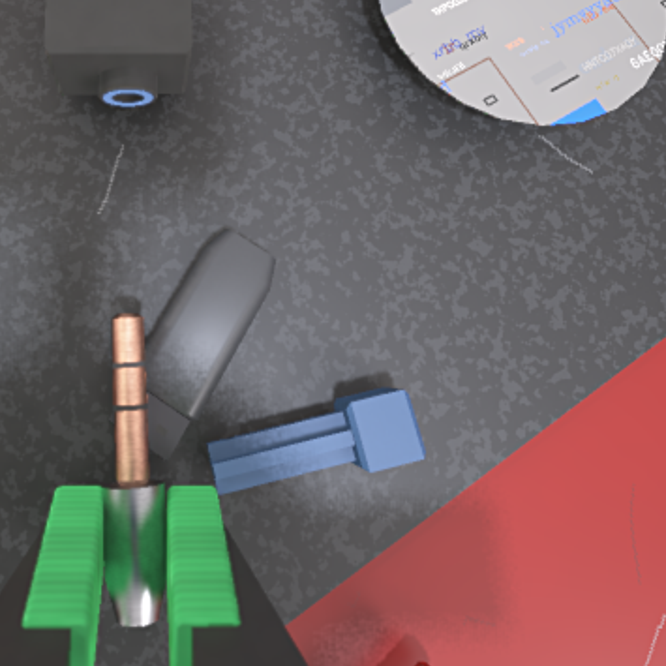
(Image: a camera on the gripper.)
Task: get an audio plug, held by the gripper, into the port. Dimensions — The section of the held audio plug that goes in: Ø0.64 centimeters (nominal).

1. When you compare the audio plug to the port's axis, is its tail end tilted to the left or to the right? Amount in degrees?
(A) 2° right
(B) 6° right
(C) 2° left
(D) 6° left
A
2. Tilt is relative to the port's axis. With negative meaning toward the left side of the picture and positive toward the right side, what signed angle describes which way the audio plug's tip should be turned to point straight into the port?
+2°
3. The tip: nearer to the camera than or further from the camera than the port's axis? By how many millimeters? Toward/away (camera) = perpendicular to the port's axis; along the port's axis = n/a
6 mm further
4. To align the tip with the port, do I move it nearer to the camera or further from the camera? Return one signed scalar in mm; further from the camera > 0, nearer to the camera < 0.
-6
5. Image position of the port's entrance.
(128, 97)
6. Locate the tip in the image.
(127, 313)
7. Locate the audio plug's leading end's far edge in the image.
(127, 314)
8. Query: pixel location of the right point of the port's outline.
(144, 97)
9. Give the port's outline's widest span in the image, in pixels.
33
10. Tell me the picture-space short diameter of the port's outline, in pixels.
11
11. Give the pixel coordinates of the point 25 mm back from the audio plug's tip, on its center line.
(132, 454)
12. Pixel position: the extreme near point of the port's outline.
(128, 92)
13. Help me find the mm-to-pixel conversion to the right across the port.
4.7
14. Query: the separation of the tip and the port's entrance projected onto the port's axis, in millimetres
44
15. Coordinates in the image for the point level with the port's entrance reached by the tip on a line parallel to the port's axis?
(128, 106)
